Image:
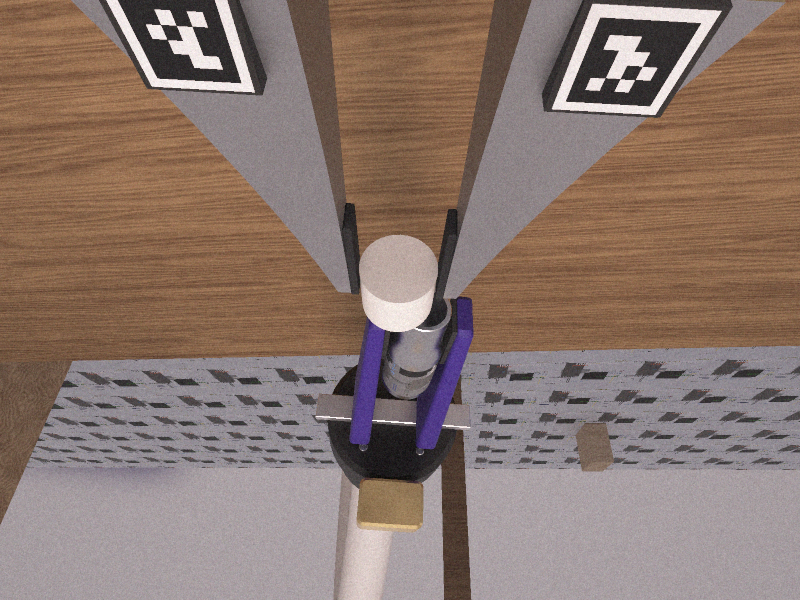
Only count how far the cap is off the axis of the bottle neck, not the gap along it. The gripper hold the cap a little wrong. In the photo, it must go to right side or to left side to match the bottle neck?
Right side
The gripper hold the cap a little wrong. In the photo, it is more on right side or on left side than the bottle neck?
Left side
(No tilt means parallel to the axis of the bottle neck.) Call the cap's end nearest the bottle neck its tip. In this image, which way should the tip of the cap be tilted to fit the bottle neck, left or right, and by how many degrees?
Left, 3 degrees
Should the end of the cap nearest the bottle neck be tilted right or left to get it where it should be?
left
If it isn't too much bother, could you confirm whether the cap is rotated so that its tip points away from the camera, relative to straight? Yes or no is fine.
Yes
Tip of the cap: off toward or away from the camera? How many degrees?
Away, 5°
